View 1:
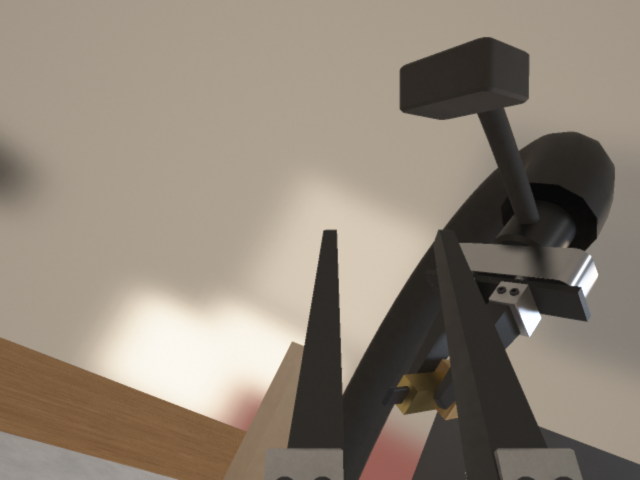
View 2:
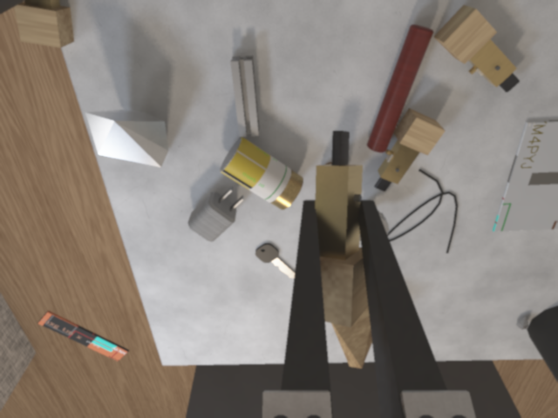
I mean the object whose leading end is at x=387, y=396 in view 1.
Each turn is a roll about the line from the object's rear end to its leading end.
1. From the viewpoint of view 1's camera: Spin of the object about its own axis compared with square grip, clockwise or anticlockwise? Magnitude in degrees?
28 degrees clockwise

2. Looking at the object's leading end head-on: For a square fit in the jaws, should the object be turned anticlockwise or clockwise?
anticlockwise

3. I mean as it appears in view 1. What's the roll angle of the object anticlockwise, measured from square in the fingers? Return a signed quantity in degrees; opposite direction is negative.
-28
